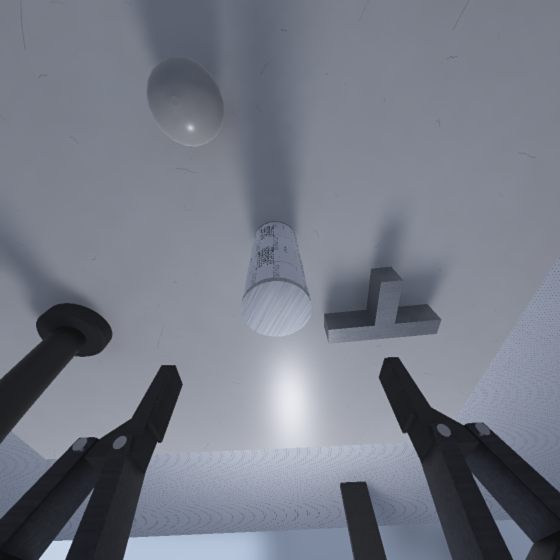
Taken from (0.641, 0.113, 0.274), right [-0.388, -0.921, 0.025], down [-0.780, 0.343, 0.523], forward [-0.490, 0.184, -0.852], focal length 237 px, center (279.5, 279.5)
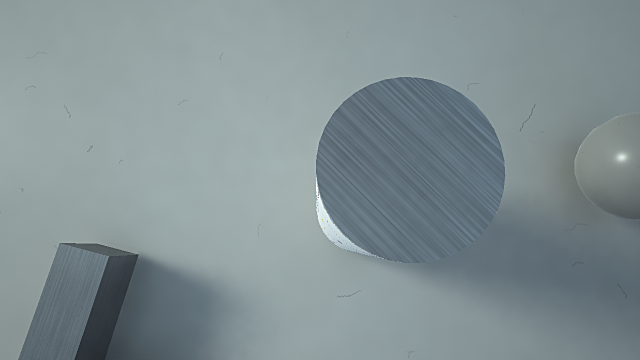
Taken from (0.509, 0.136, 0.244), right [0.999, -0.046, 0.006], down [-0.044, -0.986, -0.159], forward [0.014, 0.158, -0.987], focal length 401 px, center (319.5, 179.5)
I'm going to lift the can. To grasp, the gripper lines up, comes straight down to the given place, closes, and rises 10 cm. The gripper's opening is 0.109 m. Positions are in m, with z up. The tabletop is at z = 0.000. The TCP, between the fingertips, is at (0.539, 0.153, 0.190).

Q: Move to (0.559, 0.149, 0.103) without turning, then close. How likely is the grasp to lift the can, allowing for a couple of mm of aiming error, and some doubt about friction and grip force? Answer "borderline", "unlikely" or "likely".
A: borderline
